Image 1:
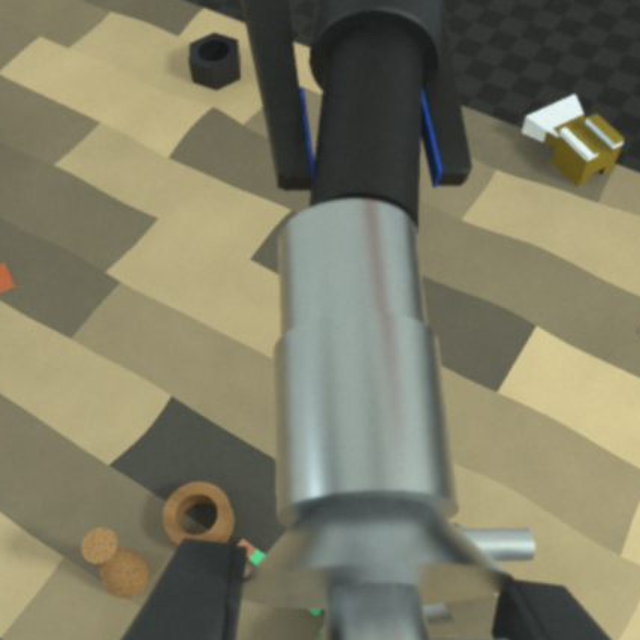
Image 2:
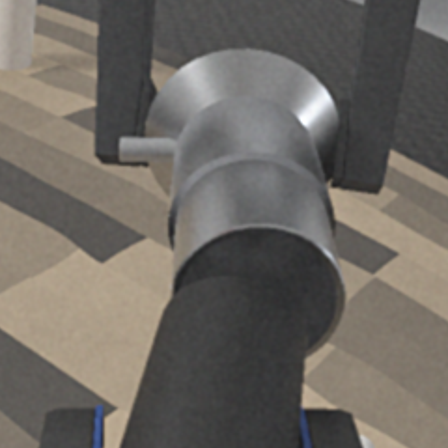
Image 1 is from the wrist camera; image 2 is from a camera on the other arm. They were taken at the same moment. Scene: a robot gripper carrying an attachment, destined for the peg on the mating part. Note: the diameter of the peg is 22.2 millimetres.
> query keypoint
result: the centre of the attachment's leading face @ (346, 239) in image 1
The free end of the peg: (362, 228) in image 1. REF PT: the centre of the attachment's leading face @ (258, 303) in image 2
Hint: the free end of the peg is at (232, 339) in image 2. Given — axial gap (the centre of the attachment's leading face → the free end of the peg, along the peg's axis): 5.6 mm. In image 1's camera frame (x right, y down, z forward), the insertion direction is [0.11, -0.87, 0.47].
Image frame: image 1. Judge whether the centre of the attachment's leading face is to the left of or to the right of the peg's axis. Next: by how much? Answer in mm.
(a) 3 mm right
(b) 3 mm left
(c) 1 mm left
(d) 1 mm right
b
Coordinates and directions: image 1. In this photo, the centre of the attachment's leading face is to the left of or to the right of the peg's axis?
left
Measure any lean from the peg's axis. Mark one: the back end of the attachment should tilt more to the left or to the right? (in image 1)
left
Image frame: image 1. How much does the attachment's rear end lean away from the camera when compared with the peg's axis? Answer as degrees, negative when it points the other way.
3
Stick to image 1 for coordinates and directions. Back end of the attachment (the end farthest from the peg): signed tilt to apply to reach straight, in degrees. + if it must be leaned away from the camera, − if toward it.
-3°
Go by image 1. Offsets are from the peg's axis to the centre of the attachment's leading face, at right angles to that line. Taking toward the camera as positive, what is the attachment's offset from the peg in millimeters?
4 mm
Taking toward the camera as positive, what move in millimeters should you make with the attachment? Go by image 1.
-4 mm
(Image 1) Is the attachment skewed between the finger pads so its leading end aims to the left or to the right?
left
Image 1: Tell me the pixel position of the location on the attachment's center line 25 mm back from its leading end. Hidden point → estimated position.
(355, 356)
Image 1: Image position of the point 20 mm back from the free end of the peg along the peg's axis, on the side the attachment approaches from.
(355, 313)
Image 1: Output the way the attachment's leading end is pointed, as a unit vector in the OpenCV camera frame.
[-0.02, -0.90, 0.44]
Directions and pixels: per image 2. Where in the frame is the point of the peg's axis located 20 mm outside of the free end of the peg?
(246, 268)
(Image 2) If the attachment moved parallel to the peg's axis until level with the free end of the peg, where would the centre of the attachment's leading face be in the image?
(255, 324)
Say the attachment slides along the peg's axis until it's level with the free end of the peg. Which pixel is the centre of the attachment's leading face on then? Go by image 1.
(348, 217)
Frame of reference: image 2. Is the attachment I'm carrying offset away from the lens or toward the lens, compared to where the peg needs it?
It's offset toward the lens.
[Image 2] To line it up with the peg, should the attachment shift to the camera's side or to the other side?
the other side
